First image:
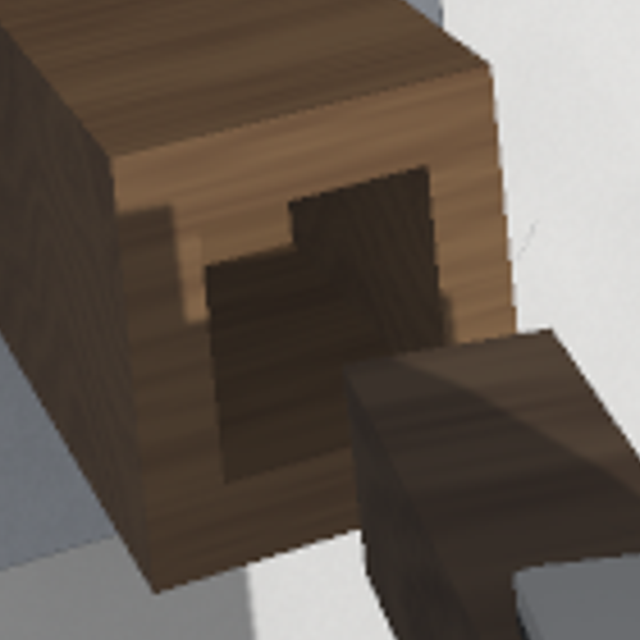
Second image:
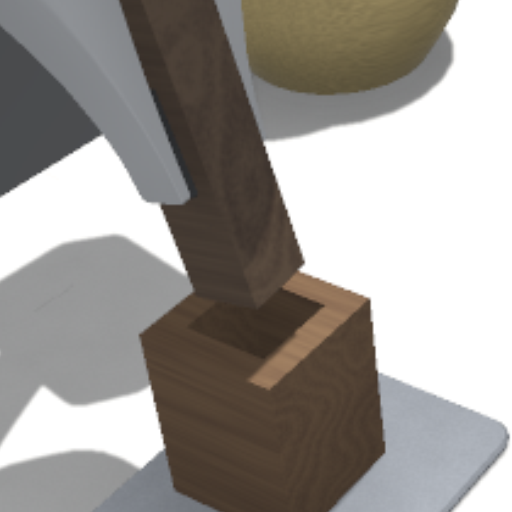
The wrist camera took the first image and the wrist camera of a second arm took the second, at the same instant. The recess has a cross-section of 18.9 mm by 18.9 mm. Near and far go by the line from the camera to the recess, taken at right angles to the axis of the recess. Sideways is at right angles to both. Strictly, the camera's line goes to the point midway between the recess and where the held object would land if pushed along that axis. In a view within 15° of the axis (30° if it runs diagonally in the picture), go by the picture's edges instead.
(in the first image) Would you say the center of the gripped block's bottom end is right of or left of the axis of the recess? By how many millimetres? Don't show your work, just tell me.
Right, 0.9 mm
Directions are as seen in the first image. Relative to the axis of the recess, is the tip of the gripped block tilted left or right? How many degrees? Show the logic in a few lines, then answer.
Tip at (455, 443)
10 mm back along its center line: (516, 553)
If it were straight, that would be at (541, 539)
The difference has a component of 28.8 px left
At about 16.31 px/mm, that's 28.8 / 16.31 = 1.8 mm
Its tail end leans asin(1.8 / 10) = 10° that way, so its tip points right
Answer: Right, 10°
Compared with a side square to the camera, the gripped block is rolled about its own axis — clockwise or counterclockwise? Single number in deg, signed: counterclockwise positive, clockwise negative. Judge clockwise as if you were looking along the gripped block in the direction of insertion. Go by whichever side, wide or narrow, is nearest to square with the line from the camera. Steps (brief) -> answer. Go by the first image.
Across its tip, its midline runs from (359, 461) to (549, 426)
Square to the camera, that would run from (371, 496) to (538, 392)
So it's rolled about 22° clockwise
Answer: -22
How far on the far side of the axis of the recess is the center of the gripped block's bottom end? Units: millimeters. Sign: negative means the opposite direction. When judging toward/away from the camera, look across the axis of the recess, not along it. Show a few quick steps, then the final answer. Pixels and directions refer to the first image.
The first image: tip at (455, 443), recess at (327, 321)
The second image: tip at (252, 282), recess at (256, 316)
Let g be the gap along the axis, d the offset away from the first image's camera, and s the offset to the right in the first image
s ≈ 0.9 mm
In the first image it looks 10.5 mm out along the axis: 0.64 g + 0.77 d = 10.5
In the second image it looks 6.3 mm out along the axis: 0.78 g - 0.61 d - 0.1 s = 6.3
Solving: g = 11.4 mm, d = 4.1 mm
Answer: 4.1
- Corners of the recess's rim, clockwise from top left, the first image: (198, 224), (427, 164), (452, 415), (223, 484)
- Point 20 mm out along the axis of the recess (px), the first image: (481, 493)
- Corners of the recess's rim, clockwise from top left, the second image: (185, 327), (249, 275), (325, 305), (263, 359)
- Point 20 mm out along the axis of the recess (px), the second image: (242, 232)
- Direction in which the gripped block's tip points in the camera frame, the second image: [0.16, 0.79, 0.59]
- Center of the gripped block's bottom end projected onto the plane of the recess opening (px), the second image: (259, 329)
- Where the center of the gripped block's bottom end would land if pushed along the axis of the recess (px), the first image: (369, 349)
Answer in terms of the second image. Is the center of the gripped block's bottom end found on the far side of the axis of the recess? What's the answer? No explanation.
No
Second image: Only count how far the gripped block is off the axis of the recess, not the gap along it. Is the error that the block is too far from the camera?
No
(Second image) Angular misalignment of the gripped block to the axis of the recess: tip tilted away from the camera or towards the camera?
Towards
